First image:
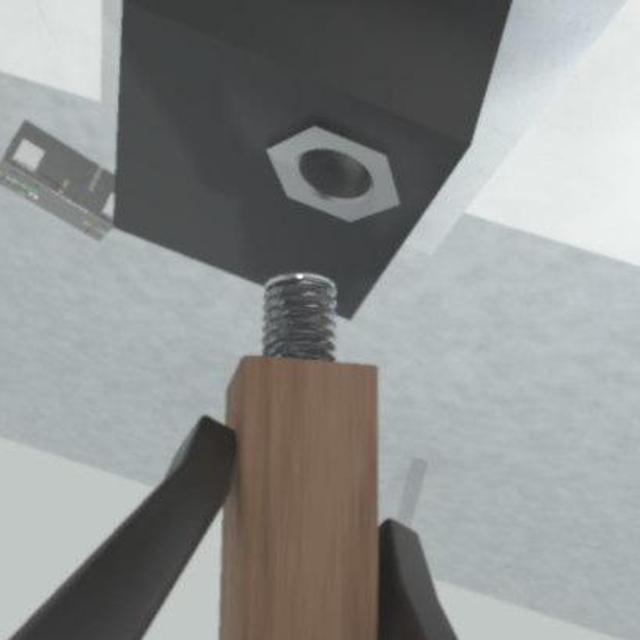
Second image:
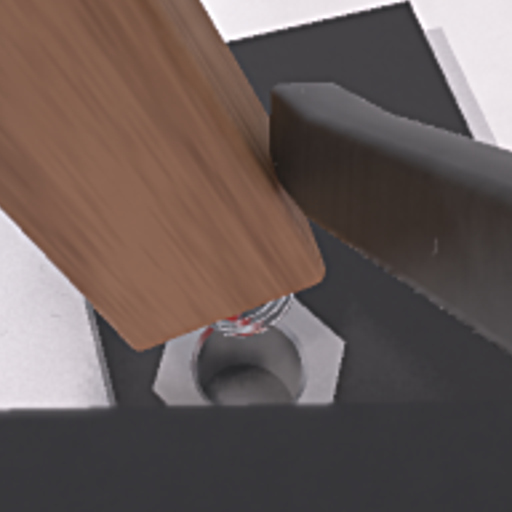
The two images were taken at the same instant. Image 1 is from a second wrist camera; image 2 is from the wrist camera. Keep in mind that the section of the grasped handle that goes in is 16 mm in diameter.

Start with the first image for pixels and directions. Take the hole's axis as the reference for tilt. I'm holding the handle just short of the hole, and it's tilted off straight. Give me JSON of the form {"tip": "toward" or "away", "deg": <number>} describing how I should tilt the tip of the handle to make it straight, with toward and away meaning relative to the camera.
{"tip": "away", "deg": 4}
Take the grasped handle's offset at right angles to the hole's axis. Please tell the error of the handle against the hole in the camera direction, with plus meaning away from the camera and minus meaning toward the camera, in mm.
+1.0 mm
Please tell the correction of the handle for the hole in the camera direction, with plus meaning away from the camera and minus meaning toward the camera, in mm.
-1.0 mm
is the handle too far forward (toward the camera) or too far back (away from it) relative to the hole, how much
too far back, 1.0 mm
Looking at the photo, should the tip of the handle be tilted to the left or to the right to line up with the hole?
To the right.
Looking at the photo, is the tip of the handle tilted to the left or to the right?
To the left.
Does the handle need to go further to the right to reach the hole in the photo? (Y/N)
N
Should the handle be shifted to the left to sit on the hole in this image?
Yes
